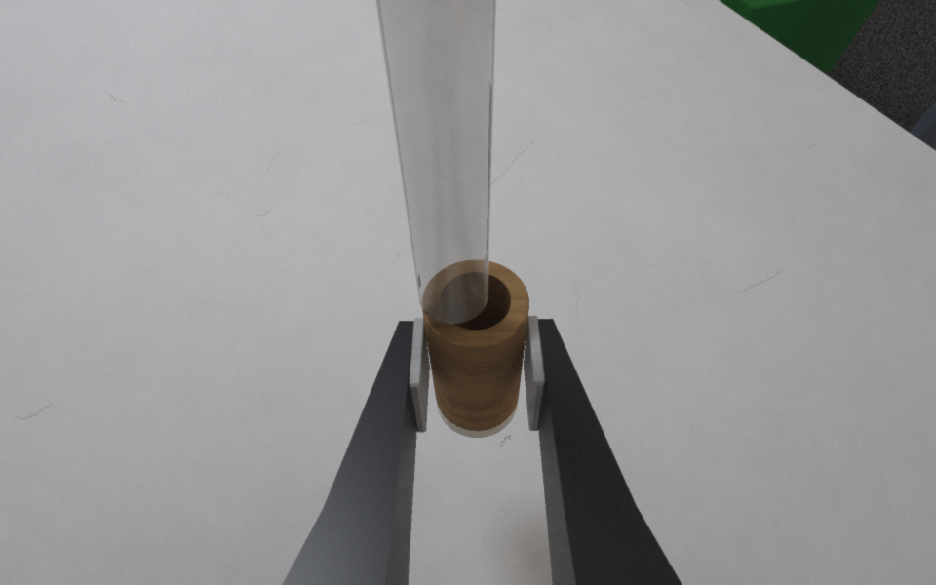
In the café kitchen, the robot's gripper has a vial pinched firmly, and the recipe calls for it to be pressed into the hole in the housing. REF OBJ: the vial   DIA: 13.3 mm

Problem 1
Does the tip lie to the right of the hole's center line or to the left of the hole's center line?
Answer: left
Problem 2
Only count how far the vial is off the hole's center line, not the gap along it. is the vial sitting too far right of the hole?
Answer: no
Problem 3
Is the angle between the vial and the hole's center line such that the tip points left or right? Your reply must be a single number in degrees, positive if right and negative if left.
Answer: 0
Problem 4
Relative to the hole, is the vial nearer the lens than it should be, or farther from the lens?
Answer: Nearer
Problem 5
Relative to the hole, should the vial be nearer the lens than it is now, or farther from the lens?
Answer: Farther
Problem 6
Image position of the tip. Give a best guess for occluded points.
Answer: (453, 297)
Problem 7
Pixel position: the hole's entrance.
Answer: (475, 300)
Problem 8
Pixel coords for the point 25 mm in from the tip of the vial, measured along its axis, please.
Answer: (448, 203)
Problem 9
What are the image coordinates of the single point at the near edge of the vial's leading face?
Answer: (454, 323)
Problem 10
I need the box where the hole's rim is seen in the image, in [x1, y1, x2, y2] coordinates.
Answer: [440, 272, 511, 329]
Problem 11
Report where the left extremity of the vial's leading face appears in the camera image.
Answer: (422, 298)
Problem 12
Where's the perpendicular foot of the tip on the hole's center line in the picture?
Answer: (475, 291)
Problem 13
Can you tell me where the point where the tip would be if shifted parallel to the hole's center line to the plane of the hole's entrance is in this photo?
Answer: (454, 306)
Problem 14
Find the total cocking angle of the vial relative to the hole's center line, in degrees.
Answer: 0
